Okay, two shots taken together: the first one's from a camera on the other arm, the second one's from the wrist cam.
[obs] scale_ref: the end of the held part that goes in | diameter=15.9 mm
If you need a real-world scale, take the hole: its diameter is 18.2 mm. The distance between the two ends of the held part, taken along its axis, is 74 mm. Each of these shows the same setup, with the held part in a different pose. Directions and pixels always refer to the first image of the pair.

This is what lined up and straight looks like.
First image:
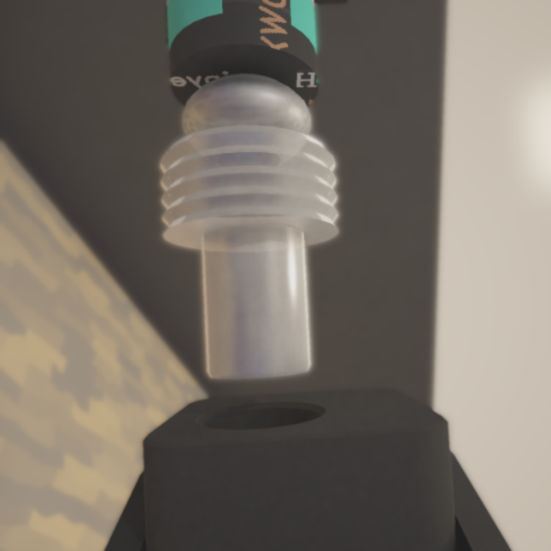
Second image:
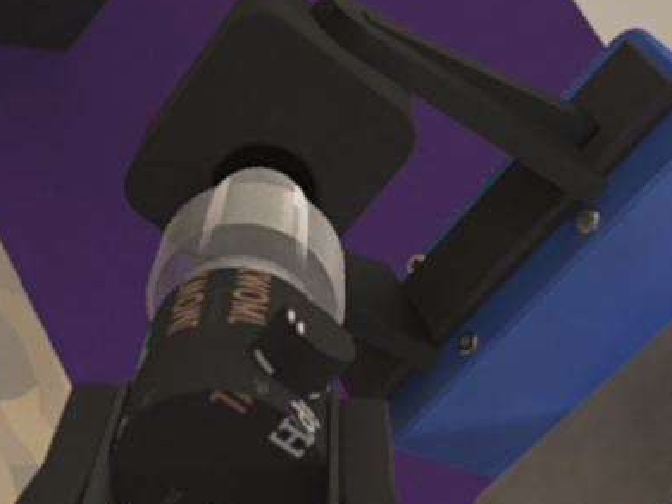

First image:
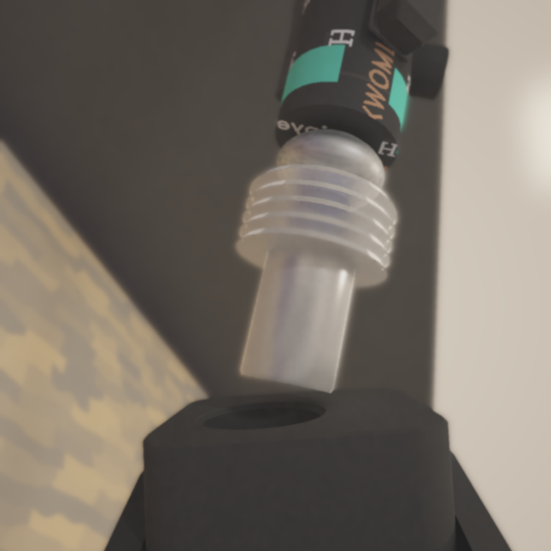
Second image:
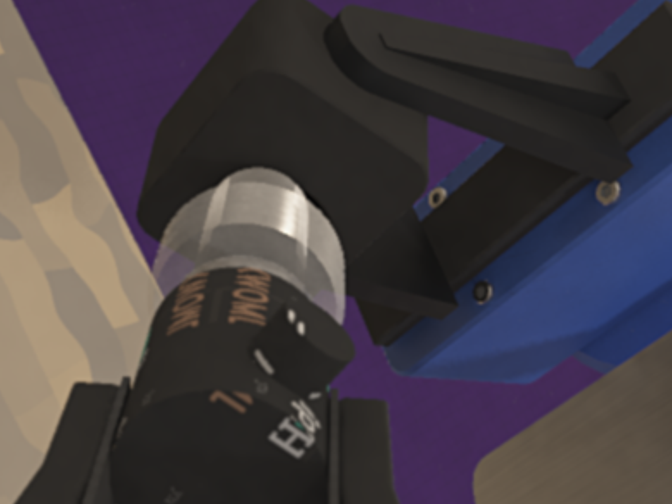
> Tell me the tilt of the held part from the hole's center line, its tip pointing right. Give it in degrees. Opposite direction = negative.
-15.0

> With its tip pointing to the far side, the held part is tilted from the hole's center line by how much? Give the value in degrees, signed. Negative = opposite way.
-8.0

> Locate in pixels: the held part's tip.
[286, 384]

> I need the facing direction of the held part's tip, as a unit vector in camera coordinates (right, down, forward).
[-0.20, 0.96, -0.20]

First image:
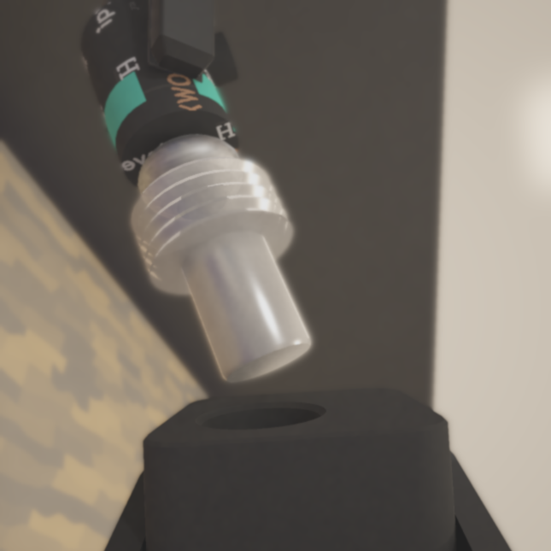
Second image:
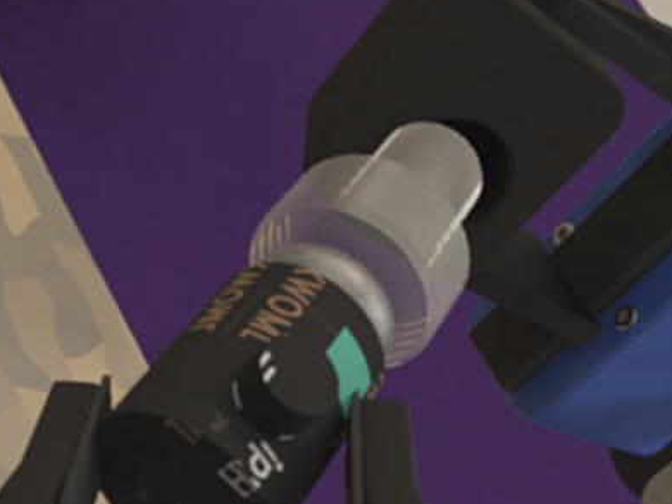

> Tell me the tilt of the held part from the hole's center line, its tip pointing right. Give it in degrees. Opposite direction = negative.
19.3

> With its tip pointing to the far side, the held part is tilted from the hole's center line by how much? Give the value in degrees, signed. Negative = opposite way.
-17.1

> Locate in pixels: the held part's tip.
[269, 363]

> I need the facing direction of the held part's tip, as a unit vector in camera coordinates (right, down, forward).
[0.40, 0.87, -0.28]

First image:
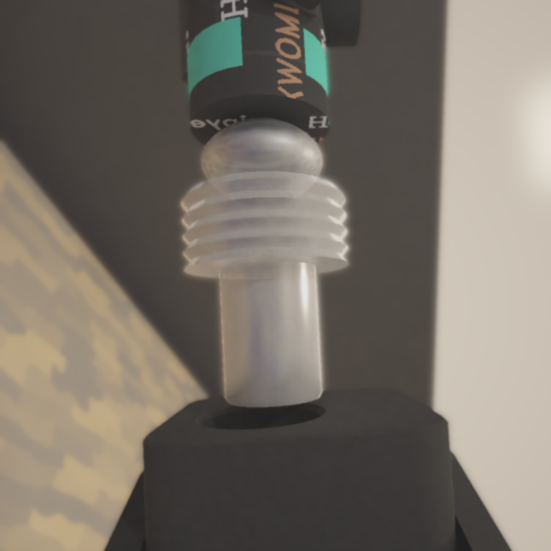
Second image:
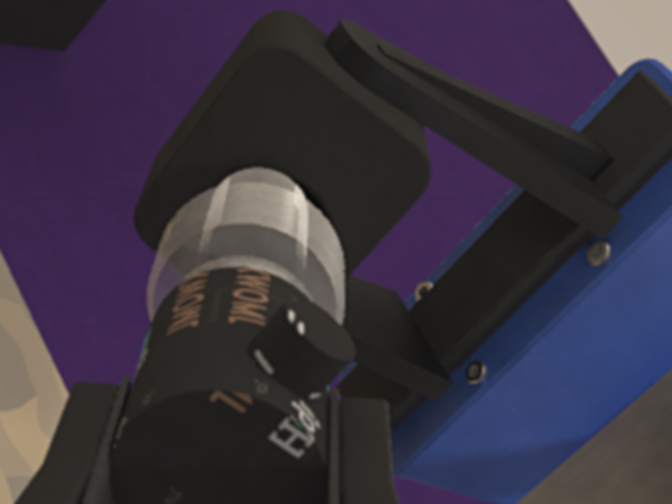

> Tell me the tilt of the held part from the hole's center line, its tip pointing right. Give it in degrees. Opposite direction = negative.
0.0

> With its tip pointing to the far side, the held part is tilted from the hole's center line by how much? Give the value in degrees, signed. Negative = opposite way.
0.0

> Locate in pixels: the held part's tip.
[274, 398]

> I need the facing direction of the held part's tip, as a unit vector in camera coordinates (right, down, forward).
[0.05, 1.00, -0.04]
